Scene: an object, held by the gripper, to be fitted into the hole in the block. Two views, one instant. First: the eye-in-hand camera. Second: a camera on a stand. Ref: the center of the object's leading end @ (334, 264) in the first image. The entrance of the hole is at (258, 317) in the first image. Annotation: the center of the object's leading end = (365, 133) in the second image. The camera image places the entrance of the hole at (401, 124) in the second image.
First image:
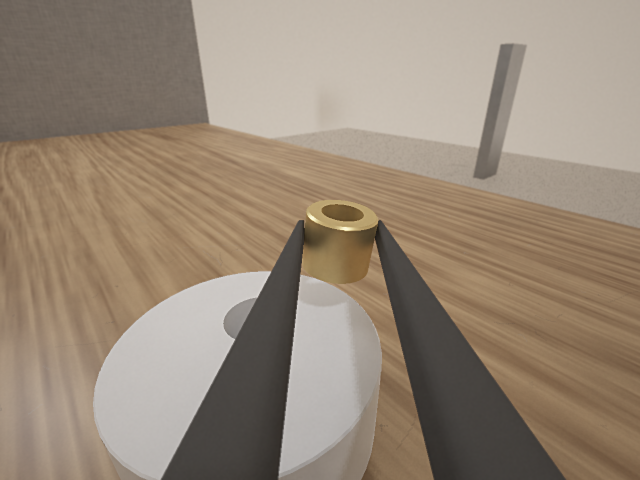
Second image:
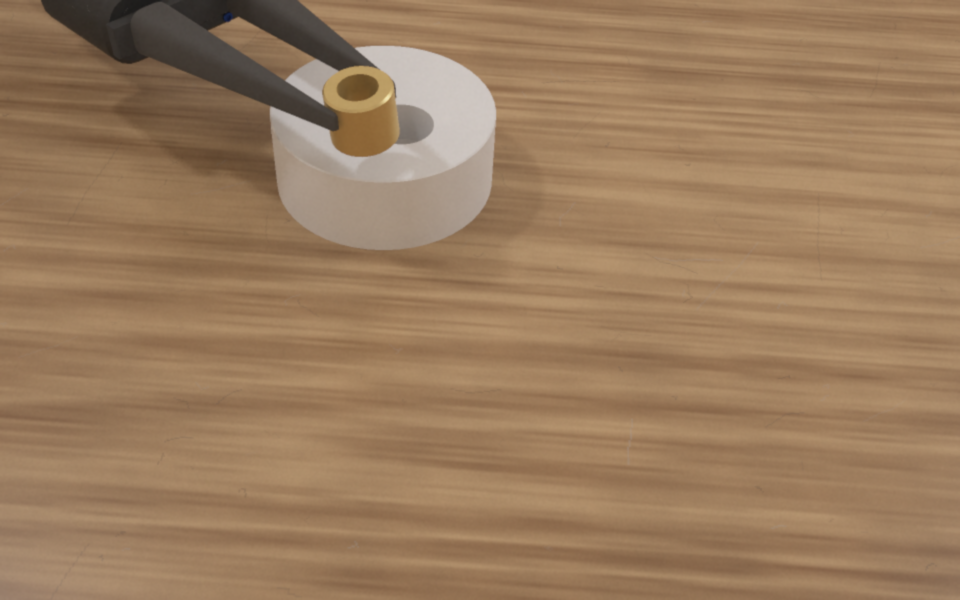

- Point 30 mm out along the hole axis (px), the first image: (251, 255)
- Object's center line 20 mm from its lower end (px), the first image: (341, 221)
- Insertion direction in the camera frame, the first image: [0.01, 0.89, 0.45]
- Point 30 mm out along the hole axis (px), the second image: (400, 67)
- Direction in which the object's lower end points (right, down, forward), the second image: [0.05, 0.64, 0.77]
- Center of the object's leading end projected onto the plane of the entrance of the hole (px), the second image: (366, 168)
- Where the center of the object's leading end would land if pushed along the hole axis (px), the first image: (334, 299)
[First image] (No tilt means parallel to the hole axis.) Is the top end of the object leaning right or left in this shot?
Right.
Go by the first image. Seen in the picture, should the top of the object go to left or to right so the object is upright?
left
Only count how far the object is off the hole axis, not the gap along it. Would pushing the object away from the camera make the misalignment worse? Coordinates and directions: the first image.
Yes
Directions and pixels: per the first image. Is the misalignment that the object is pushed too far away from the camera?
Yes
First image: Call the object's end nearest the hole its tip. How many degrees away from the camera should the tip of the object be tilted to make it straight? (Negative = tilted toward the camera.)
-2°
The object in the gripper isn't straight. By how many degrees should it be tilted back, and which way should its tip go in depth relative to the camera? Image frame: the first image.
2°, tip toward the camera
